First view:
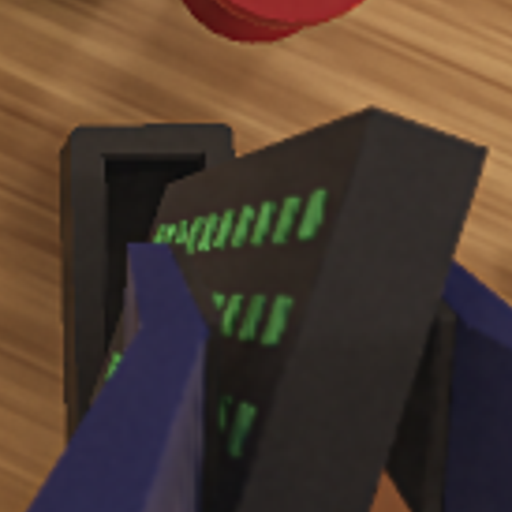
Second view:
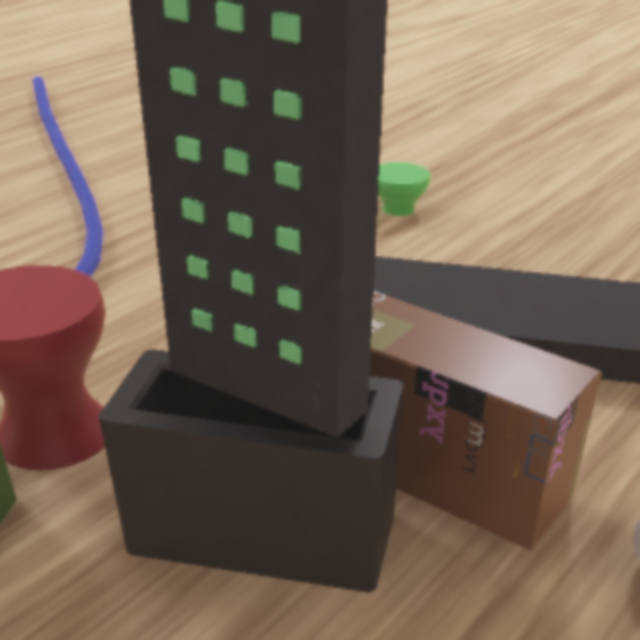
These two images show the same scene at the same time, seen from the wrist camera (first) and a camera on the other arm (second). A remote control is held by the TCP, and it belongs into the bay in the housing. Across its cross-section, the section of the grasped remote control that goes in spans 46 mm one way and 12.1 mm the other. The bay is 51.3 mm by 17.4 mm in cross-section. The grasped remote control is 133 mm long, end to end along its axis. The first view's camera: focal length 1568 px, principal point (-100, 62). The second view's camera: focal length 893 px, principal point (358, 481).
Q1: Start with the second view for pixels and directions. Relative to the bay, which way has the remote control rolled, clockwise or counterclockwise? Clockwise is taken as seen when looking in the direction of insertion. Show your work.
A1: Across its tip, its midline runs from (187, 360) to (352, 424)
Matched to the bay, that would run from (168, 377) to (367, 404)
So it's rolled about 21° clockwise
Answer: Clockwise
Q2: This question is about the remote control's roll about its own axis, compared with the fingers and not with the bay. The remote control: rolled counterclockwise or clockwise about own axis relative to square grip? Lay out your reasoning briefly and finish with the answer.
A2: Across its tip, its midline runs from (187, 360) to (352, 424)
Square in the fingers, that would run from (168, 377) to (367, 404)
So it's rolled about 21° clockwise
Answer: Clockwise
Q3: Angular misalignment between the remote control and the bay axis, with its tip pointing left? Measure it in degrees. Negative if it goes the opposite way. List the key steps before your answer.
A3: Tip at (266, 391)
50 mm back along its center line: (258, 168)
If it were straight, that would be at (254, 171)
The difference has a component of 4.2 px right
At about 5.31 px/mm, that's 4.2 / 5.31 = 0.8 mm
Its back end leans asin(0.8 / 50) = 1° that way, so its tip points left
Answer: 1
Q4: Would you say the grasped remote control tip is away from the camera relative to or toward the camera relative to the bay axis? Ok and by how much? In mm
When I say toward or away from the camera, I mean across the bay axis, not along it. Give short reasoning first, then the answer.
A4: Tip at (266, 391), bay at (255, 399)
Gap along the axis ≈ 3.1 mm
Pushed straight in, it lands at (267, 402)
Its miss has a component of 3.6 px toward the camera
Scale that way ≈ 2.54 px/mm
Offset = 3.6 / 2.54 = 1.4 mm
Answer: Toward, 1.4 mm
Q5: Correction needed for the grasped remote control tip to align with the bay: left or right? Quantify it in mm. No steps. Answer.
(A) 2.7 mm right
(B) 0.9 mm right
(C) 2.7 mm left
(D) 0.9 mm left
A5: C
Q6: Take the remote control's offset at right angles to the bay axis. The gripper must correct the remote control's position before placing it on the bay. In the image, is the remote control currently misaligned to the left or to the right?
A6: To the right
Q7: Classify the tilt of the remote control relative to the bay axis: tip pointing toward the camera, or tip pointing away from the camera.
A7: Toward
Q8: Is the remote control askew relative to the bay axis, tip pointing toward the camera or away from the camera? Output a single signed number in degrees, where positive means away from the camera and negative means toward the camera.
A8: -2
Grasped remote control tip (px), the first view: (156, 315)
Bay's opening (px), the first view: (156, 298)
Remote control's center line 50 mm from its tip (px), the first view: (205, 323)
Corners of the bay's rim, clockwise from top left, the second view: (161, 365), (372, 392), (358, 437), (133, 406)
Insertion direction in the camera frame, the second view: [-0.02, 0.76, 0.65]
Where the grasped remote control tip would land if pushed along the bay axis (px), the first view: (154, 314)
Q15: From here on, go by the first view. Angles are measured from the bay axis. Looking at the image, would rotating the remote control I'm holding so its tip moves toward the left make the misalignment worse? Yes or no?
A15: Yes
